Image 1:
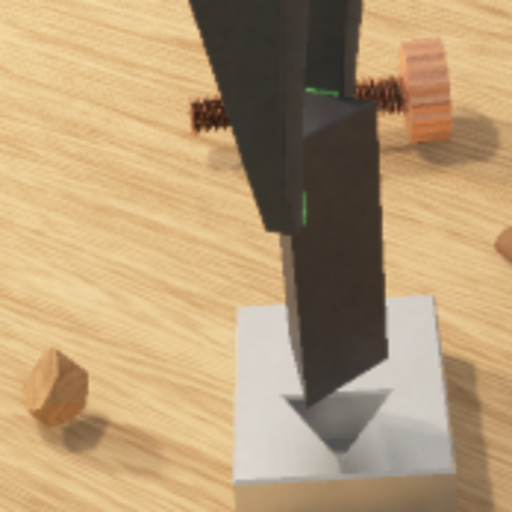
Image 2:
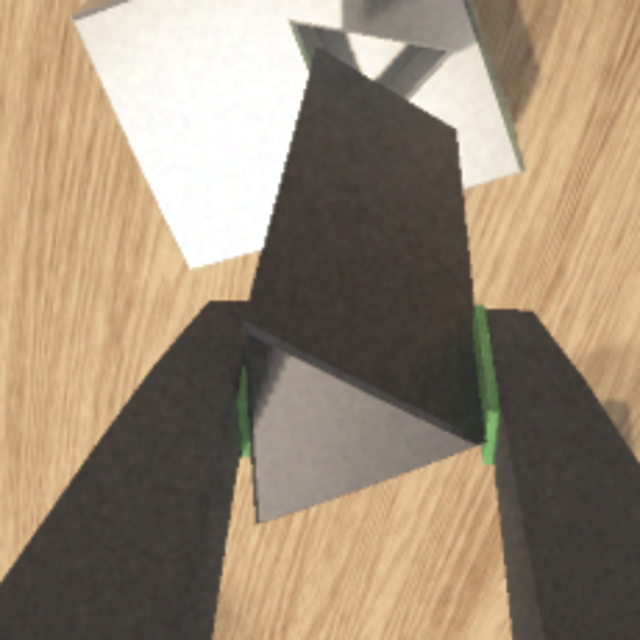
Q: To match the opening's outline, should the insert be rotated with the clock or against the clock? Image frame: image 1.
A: against
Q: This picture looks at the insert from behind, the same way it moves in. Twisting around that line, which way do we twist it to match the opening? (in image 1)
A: Counterclockwise.
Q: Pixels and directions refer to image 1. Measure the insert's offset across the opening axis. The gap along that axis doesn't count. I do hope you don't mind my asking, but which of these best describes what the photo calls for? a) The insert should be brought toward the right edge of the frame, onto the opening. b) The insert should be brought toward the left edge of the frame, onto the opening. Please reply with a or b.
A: a
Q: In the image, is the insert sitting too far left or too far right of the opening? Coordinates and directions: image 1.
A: Left
